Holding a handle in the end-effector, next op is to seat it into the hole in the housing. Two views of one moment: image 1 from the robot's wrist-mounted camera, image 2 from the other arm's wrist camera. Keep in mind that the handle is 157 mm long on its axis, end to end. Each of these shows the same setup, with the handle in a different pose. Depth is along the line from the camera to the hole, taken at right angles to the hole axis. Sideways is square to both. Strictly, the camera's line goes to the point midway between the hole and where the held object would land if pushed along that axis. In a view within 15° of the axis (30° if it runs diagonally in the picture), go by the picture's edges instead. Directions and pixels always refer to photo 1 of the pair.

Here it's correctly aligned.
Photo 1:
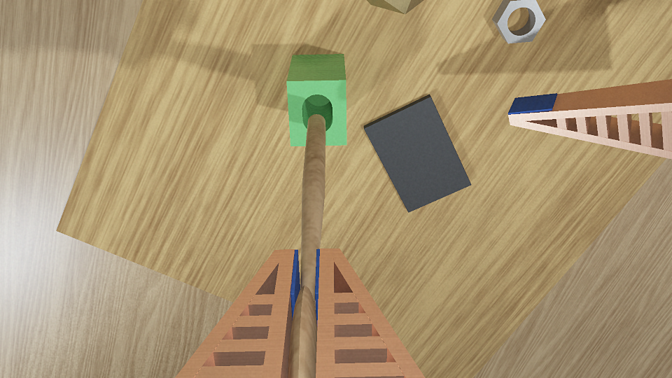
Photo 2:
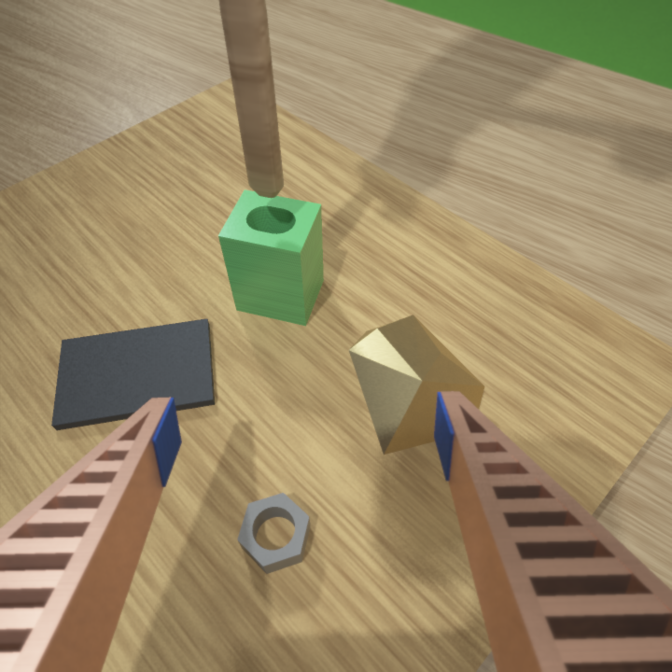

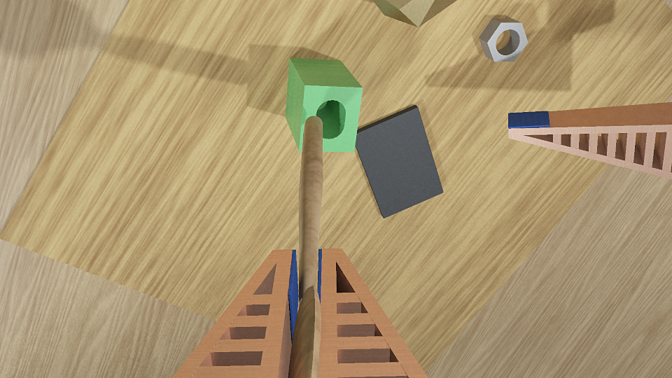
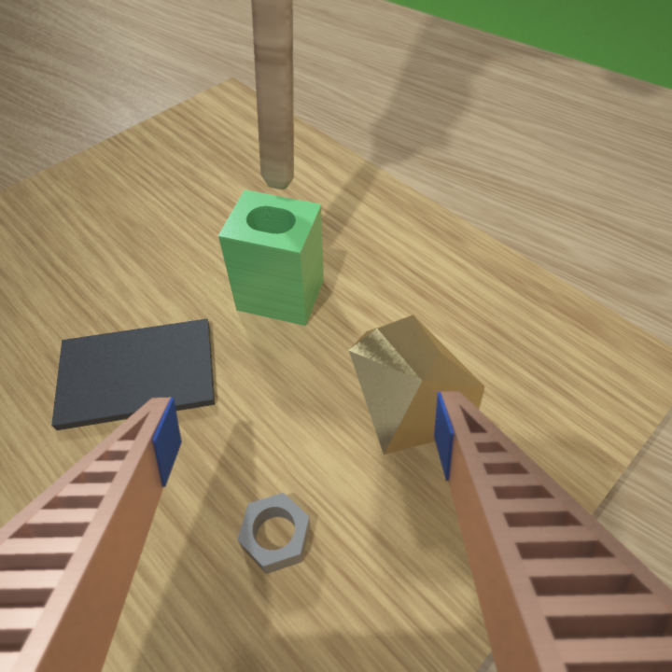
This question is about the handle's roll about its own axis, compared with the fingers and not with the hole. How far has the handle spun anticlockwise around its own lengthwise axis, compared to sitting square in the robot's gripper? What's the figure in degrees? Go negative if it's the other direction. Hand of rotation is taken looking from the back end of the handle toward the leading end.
-11.2
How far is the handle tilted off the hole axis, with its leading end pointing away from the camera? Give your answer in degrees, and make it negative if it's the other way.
5.8
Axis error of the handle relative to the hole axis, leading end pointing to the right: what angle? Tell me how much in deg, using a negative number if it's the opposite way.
9.9
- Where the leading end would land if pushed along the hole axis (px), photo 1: (309, 119)

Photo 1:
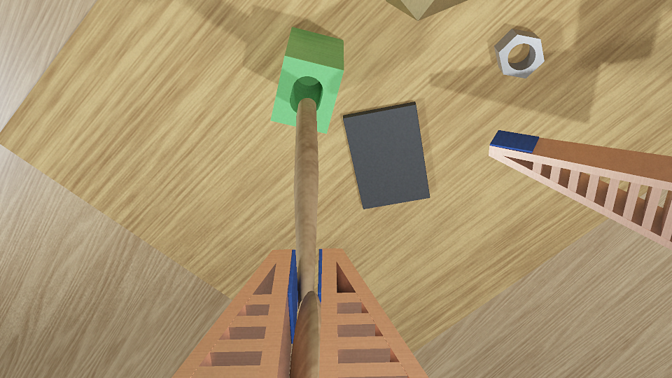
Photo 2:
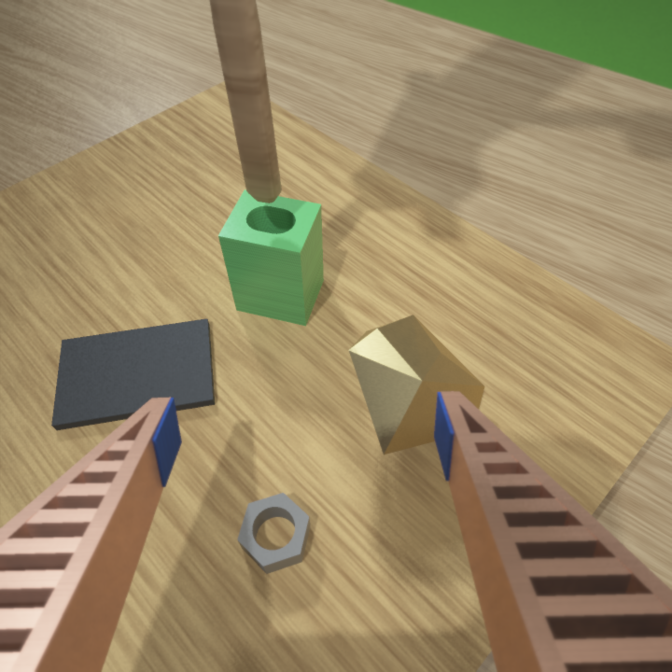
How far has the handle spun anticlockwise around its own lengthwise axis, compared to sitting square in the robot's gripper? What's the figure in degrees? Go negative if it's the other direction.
-12.9
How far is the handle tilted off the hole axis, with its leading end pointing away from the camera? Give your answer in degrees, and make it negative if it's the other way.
-0.3
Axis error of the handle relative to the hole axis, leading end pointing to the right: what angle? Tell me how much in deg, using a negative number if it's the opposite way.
-2.9
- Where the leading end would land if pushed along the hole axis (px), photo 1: (307, 98)
